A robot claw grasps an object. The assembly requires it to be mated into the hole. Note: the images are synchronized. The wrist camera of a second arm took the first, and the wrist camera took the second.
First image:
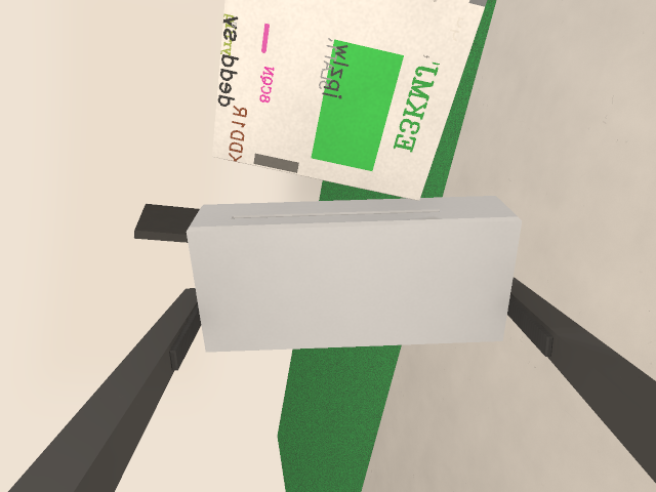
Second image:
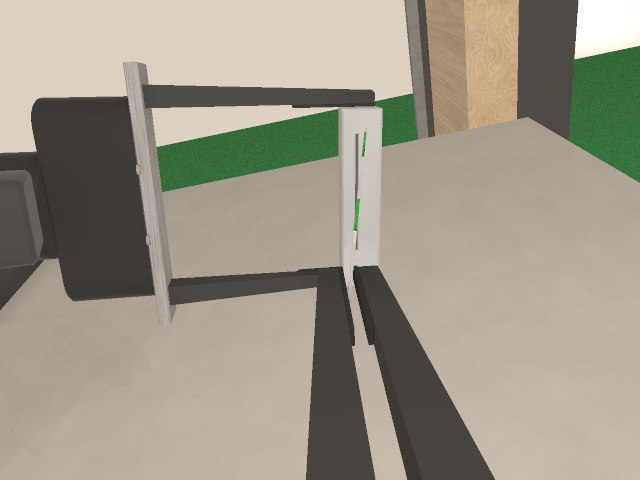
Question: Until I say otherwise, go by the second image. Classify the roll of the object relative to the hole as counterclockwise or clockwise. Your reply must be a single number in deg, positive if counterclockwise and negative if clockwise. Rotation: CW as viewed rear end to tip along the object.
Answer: -4

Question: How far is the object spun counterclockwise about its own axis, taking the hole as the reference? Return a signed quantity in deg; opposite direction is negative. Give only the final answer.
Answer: -4

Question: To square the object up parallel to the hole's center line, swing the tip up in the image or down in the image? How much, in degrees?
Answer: down, 13 deg

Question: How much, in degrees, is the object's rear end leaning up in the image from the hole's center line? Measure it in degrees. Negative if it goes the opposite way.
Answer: -13

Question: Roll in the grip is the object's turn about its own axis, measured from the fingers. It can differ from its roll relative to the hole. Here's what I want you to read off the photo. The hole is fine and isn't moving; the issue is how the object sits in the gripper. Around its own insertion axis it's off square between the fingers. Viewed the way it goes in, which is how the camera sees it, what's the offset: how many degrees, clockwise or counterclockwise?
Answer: 5 degrees clockwise

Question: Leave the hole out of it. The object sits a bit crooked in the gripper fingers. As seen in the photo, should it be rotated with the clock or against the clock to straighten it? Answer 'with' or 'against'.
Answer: against

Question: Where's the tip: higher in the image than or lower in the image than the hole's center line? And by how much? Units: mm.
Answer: higher, 4.9 mm
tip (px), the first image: (317, 178)
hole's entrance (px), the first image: (337, 213)
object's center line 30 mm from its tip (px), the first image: (342, 57)
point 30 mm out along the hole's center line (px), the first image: (335, 95)
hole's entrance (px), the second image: (356, 194)
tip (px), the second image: (360, 187)
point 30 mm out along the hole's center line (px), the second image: (362, 210)
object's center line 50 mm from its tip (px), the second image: (354, 247)
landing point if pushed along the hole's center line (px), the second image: (358, 183)
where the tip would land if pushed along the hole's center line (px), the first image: (318, 213)
